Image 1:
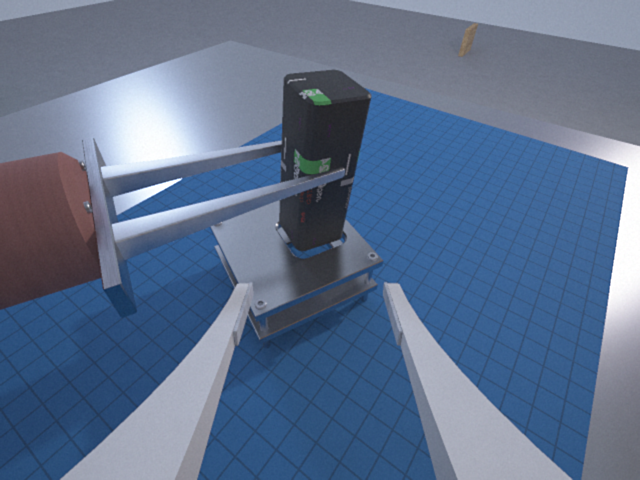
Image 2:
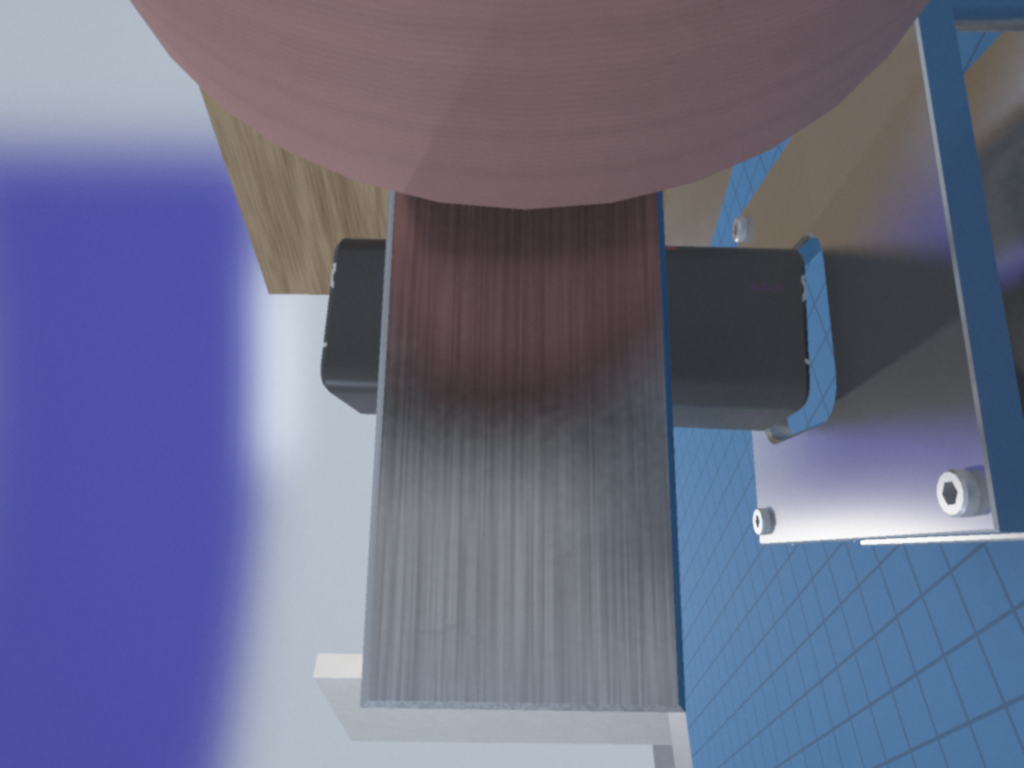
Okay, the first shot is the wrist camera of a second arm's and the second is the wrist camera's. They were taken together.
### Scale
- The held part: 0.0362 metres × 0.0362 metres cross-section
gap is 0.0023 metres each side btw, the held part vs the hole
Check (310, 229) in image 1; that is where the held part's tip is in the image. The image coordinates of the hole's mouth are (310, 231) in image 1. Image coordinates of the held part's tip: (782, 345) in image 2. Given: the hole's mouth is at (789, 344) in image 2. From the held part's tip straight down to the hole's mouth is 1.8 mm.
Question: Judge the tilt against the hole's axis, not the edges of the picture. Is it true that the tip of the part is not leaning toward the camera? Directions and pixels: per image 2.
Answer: No

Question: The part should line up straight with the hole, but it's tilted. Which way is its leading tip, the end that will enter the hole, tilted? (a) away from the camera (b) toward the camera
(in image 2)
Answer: b

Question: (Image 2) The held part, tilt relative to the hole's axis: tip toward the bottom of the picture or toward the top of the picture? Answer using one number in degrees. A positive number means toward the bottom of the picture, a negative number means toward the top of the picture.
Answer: 1

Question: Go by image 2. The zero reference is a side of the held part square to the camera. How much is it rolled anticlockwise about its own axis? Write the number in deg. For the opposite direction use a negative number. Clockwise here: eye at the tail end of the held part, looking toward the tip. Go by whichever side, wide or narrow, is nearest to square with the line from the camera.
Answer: 17
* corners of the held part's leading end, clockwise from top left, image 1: (278, 220), (319, 209), (342, 238), (299, 252)
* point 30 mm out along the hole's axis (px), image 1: (311, 198)
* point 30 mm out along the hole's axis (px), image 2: (660, 343)
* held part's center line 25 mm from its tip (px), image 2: (673, 341)
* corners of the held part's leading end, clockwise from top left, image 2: (803, 247), (811, 401), (763, 429), (759, 301)
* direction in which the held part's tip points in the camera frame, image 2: [1.00, 0.04, -0.07]
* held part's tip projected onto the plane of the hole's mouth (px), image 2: (790, 345)
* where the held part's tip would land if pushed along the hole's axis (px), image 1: (309, 231)
